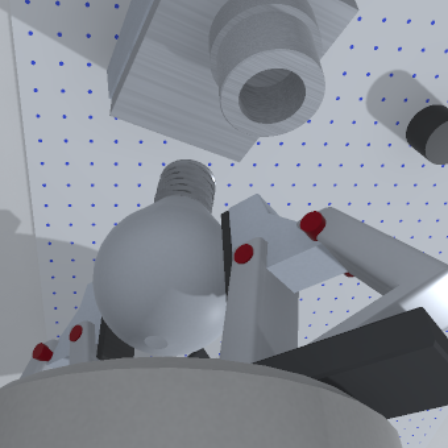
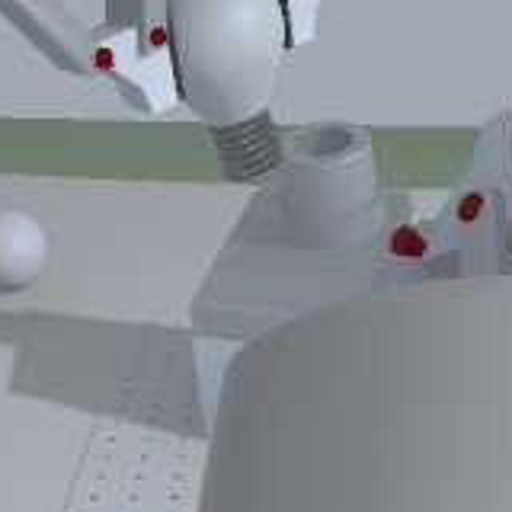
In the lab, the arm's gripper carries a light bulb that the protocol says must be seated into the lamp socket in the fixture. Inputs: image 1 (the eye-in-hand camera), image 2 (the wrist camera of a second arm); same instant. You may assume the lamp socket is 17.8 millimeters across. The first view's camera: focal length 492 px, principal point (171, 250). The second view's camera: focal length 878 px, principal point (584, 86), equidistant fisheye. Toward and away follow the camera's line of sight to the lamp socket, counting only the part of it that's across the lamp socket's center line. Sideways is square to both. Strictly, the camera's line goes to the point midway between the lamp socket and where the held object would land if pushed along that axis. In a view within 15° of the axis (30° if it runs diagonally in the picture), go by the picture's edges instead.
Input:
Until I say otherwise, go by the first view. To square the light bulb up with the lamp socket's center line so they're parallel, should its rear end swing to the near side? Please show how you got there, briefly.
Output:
Leading end at (188, 180)
50 mm back along its center line: (161, 317)
If it were straight, that would be at (189, 333)
The difference has a component of 14.9 px to the near side
At about 2.06 px/mm, that's 14.9 / 2.06 = 7.2 mm
Its rear end leans asin(7.2 / 50) = 8° that way, so its leading end points to the far side
Answer: No
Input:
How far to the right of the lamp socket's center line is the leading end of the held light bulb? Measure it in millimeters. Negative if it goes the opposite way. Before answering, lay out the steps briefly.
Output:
Leading end at (188, 180), lamp socket at (271, 97)
Gap along the axis ≈ 8.0 mm
Pushed straight in, it lands at (187, 161)
Its miss has a component of 88.4 px left
Scale that way ≈ 3.51 px/mm
Offset = 88.4 / 3.51 = 25.2 mm
Answer: -25.2
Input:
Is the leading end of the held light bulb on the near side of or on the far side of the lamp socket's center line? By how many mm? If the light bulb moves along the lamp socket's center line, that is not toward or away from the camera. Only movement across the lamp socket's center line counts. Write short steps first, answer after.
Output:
The first view: leading end at (188, 180), lamp socket at (271, 97)
The second view: leading end at (255, 169), lamp socket at (324, 141)
Let g be the gap along the axis, d the offset away from the first view's camera, and s the offset to the right in the first view
s ≈ -25.2 mm
In the first view it looks 17.8 mm out along the axis: 0.62 g + 0.78 d + 0.11 s = 17.8
In the second view it looks -5.1 mm out along the axis: 0.88 g - 0.46 d + 0.11 s = -5.1
Solving: g = 7.9 mm, d = 20.1 mm
Answer: Far side, 20.1 mm
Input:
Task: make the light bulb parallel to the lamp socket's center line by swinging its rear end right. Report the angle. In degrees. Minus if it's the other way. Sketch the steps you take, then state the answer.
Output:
Leading end at (188, 180)
50 mm back along its center line: (161, 317)
If it were straight, that would be at (189, 333)
The difference has a component of 24.1 px left
At about 4.24 px/mm, that's 24.1 / 4.24 = 5.7 mm
Its rear end leans asin(5.7 / 50) = 7° that way, so its leading end points right
Answer: 7
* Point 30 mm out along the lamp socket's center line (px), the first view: (285, 178)
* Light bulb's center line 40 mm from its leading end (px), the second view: (211, 28)
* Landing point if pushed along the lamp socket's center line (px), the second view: (260, 194)
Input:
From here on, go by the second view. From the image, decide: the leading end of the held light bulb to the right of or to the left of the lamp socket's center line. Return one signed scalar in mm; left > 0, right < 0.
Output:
20.7
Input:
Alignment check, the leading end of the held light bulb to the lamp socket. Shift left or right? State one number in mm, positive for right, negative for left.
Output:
20.7
